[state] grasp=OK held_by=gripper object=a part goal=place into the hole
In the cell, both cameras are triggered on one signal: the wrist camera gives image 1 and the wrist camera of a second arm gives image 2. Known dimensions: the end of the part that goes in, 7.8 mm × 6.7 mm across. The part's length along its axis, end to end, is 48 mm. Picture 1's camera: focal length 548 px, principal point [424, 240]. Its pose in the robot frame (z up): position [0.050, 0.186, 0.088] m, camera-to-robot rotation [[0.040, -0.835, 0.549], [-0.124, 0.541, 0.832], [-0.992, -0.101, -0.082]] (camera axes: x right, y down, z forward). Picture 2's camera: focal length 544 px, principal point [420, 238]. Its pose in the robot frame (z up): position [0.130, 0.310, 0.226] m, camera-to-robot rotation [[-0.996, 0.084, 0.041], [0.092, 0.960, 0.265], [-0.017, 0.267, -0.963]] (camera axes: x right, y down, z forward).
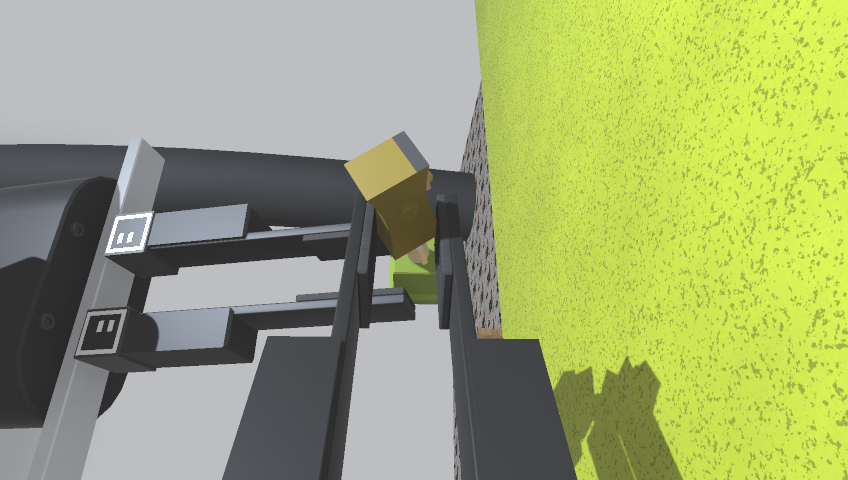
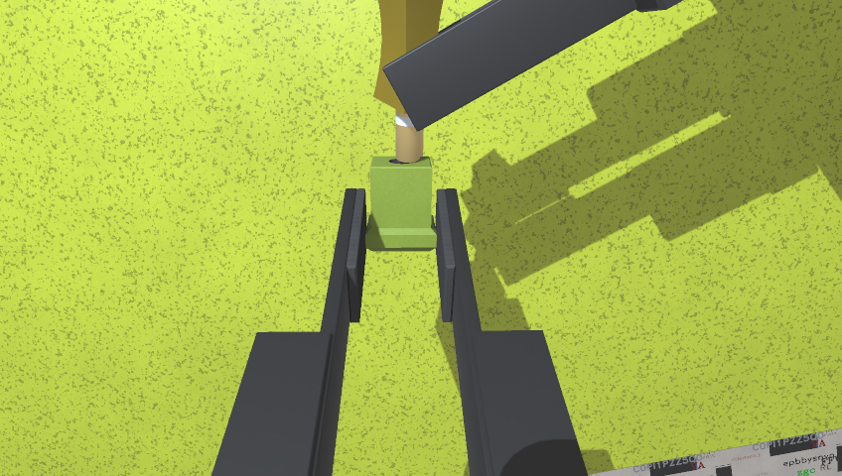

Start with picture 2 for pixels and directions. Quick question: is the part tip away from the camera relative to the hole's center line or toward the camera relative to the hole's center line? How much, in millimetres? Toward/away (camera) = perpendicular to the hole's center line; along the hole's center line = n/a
Away, 0.6 mm
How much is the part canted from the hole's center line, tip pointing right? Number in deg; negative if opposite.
0
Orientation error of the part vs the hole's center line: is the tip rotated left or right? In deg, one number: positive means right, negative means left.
0
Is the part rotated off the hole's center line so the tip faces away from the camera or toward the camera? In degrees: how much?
Away, 11°
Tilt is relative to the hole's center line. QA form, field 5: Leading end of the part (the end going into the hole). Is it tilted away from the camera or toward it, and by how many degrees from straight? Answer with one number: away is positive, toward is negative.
11°
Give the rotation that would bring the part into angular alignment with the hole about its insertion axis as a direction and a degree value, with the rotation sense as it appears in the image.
clockwise 30 deg
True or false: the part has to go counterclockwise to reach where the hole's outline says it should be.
False.
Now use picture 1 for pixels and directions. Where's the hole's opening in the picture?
[416, 249]
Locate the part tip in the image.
[418, 253]
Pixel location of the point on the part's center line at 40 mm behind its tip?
[392, 183]
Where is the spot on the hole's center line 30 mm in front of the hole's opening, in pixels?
[419, 198]
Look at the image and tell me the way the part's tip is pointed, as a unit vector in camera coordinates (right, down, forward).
[0.15, 0.45, 0.88]
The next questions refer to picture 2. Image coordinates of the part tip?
[407, 158]
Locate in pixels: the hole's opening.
[401, 161]
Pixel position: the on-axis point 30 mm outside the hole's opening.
[401, 45]
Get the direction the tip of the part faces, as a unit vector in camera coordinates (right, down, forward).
[-0.02, 0.86, 0.51]
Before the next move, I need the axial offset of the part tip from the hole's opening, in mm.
0.7 mm
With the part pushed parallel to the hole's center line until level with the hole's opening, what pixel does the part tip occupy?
[407, 160]
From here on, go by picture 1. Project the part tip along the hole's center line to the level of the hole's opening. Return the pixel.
[418, 254]
